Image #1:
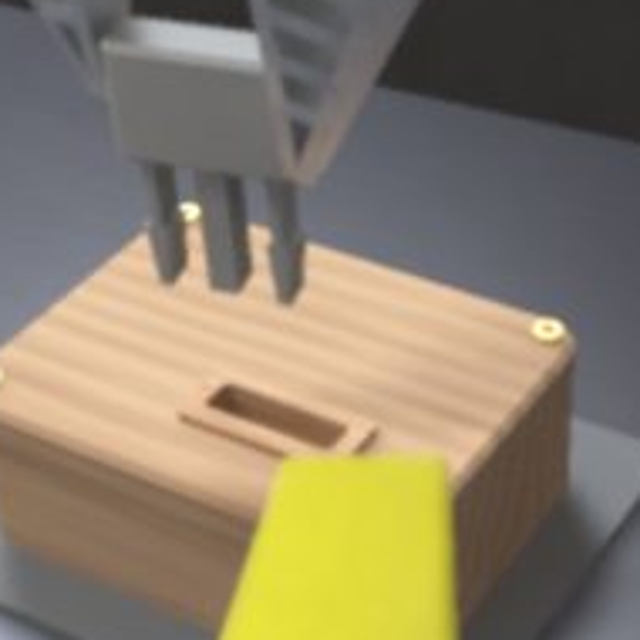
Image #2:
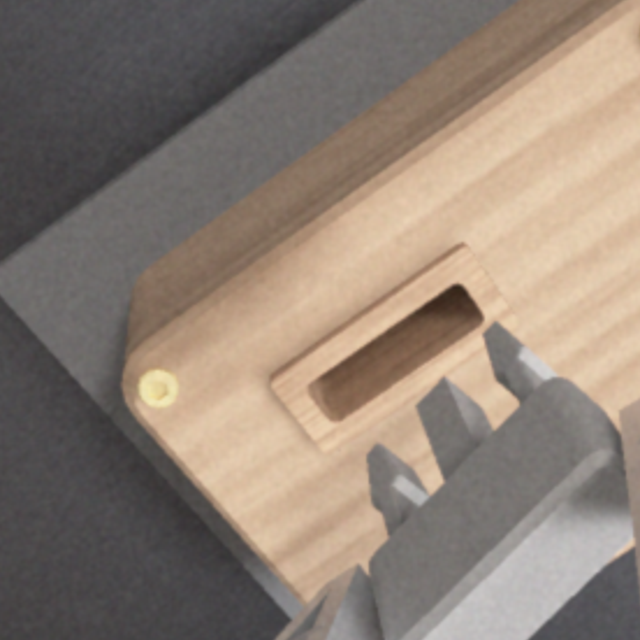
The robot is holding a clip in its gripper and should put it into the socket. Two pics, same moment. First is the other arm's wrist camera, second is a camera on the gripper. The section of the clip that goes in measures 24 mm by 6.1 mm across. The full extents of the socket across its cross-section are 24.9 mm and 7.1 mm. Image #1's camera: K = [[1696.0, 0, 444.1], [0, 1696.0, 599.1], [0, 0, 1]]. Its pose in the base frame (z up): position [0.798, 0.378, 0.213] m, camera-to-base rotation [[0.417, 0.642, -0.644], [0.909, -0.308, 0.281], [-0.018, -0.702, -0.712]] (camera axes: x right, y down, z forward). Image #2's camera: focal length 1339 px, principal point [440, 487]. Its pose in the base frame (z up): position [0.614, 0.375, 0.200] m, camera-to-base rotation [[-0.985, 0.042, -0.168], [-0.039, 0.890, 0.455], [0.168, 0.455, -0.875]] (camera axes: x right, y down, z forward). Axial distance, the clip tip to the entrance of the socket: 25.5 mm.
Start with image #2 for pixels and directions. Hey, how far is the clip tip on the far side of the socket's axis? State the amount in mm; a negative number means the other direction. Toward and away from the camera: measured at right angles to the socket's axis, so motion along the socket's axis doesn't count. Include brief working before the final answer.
Image #2: tip at [448, 404], socket at [395, 354]
Image #1: tip at [232, 283], socket at [276, 415]
Let g be the gap along the axis, d the offset away from image #2's camera, and s the offset to the right in image #2
s ≈ 3.6 mm
In image #2 it looks 7.4 mm out along the axis: 0.39 g + 0.92 d - 0.02 s = 7.4
In image #1 it looks 20.6 mm out along the axis: 0.78 g + 0.39 d + 0.49 s = 20.6
Solving: g = 25.5 mm, d = -2.7 mm
Final answer: -2.7
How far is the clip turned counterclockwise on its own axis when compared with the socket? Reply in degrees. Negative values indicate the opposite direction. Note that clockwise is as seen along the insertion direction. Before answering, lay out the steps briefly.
Across its tip, its midline runs from [383, 471] to [514, 336]
Matched to the socket, that would run from [370, 457] to [527, 351]
So it's rolled about 13° counterclockwise
Final answer: +13
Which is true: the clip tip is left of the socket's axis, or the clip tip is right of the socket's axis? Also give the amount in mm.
Right, 3.6 mm
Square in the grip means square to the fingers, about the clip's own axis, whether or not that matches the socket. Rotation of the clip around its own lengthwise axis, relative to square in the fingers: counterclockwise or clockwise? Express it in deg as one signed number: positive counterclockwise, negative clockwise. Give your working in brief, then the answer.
Across its tip, its midline runs from [383, 471] to [514, 336]
Square in the fingers, that would run from [370, 458] to [527, 350]
So it's rolled about 12° counterclockwise
Final answer: +12
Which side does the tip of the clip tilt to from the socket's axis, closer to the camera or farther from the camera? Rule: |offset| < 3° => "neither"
neither
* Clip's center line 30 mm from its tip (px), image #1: [209, 104]
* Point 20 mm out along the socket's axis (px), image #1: [264, 315]
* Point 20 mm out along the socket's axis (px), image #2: [419, 416]
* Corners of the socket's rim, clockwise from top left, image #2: [302, 387], [459, 278], [488, 320], [333, 426]
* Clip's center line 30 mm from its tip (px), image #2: [503, 533]
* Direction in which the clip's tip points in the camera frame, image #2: [-0.17, -0.45, 0.87]
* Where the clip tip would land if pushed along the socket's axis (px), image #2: [414, 325]
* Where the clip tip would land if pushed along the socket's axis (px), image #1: [248, 414]
